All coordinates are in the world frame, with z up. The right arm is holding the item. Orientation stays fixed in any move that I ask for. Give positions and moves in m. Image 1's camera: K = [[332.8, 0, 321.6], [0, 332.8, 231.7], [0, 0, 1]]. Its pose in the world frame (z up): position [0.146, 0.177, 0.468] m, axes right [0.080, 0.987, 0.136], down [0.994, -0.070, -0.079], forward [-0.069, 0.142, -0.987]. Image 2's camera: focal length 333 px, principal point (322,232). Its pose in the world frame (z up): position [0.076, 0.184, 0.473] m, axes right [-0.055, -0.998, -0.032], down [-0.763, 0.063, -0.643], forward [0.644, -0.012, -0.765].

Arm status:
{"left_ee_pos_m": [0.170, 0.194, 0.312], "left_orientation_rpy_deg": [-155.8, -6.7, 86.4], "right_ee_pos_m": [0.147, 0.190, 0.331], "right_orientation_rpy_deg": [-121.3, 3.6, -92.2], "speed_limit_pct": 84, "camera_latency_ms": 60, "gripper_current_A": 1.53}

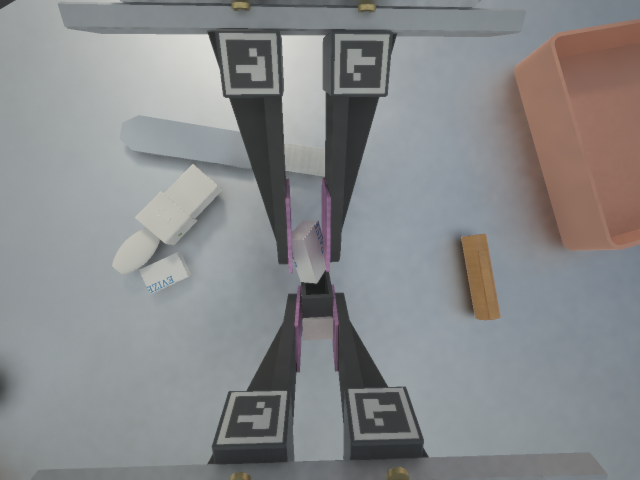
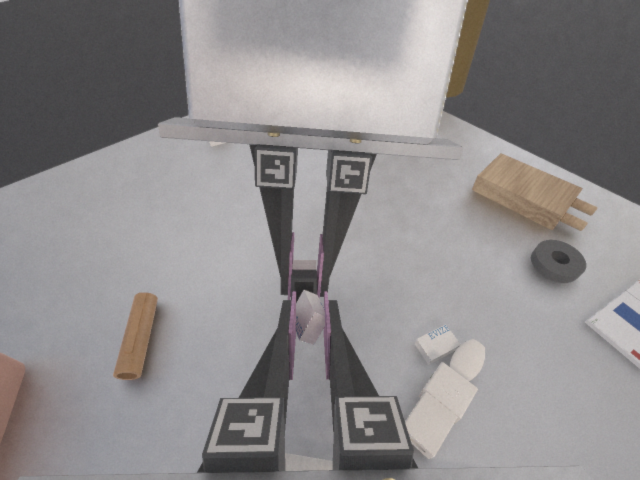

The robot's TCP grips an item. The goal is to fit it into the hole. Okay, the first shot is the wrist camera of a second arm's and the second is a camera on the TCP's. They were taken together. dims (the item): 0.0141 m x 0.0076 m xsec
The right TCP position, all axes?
[0.147, 0.190, 0.331]
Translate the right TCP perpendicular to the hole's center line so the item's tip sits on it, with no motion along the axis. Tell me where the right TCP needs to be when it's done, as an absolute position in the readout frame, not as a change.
[0.148, 0.190, 0.333]
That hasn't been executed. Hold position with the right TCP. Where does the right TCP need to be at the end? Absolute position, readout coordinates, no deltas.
[0.147, 0.190, 0.331]
